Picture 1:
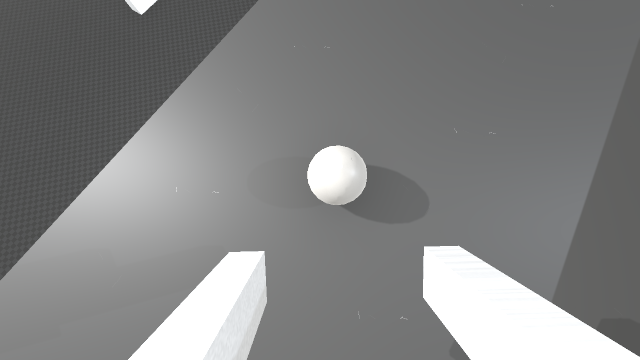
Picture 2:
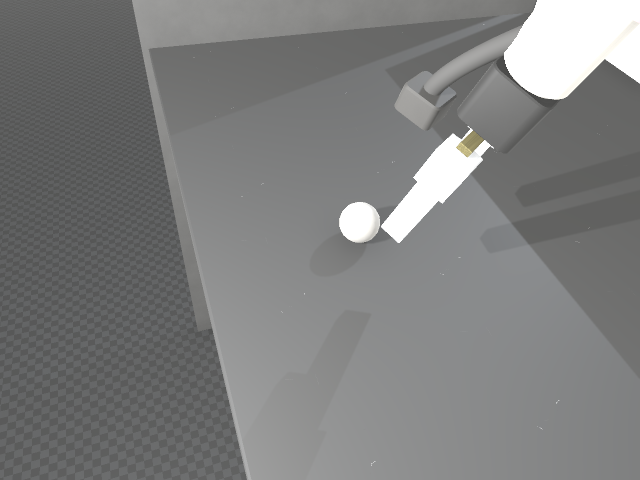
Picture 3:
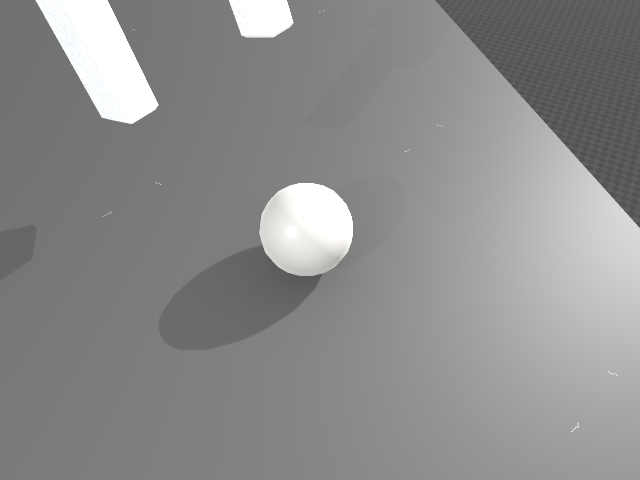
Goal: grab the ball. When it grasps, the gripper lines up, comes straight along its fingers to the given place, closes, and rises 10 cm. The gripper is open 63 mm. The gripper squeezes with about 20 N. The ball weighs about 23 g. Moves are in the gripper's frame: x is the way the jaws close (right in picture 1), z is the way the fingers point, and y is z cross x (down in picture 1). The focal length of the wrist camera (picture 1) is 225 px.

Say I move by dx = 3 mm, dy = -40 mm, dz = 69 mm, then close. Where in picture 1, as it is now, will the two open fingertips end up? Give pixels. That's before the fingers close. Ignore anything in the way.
[290, 168] and [381, 166]

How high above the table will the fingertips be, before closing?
26 mm

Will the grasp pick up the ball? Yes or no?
Yes

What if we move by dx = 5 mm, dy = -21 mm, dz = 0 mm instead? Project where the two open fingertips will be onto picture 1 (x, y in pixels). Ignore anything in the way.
[275, 222] and [434, 218]
